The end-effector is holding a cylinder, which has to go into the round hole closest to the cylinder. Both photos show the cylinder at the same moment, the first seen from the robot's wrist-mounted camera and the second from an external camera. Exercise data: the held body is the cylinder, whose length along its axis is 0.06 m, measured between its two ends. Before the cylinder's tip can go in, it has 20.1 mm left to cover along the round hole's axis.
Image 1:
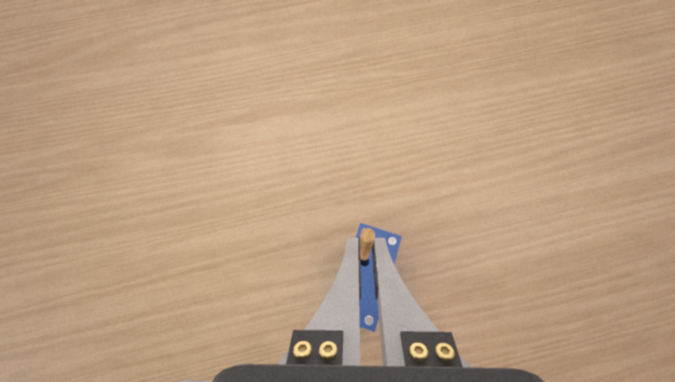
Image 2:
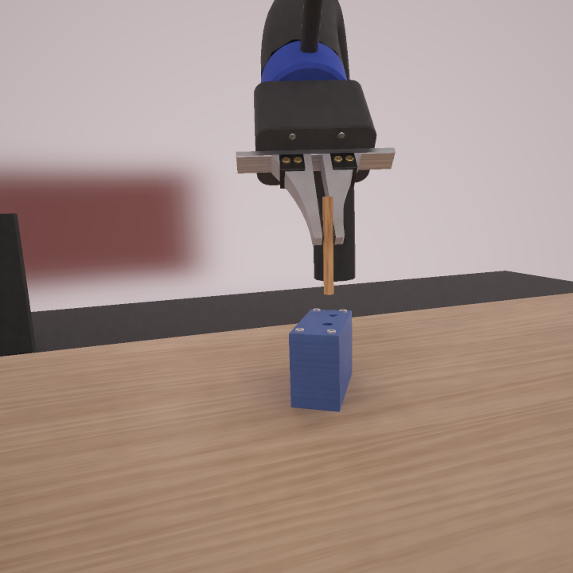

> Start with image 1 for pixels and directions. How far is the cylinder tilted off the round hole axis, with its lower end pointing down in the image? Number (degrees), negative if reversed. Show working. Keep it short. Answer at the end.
Lower end at (364, 254)
50 mm back along its center line: (367, 239)
If it were straight, that would be at (367, 239)
The difference has a component of 0.2 px down in the image
At about 2.15 px/mm, that's 0.2 / 2.15 = 0.1 mm
Its top leans asin(0.1 / 50) = 0° that way
Answer: 0
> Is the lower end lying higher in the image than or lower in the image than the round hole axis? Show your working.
Lower end at (364, 254), round hole at (364, 261)
Gap along the axis ≈ 20.1 mm
Pushed straight in, it lands at (363, 259)
Its miss has a component of 2.4 px up in the image
Scale that way ≈ 1.52 px/mm
Offset = 2.4 / 1.52 = 1.6 mm
Answer: Higher
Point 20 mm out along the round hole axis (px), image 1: (365, 257)
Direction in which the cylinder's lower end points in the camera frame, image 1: [0.02, 0.35, 0.94]
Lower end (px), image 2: (328, 293)
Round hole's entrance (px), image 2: (327, 324)
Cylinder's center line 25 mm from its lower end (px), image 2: (328, 254)
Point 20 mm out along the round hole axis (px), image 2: (327, 293)
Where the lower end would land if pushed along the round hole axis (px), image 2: (329, 324)
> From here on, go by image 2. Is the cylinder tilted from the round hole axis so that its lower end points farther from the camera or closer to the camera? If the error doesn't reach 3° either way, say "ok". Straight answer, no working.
ok
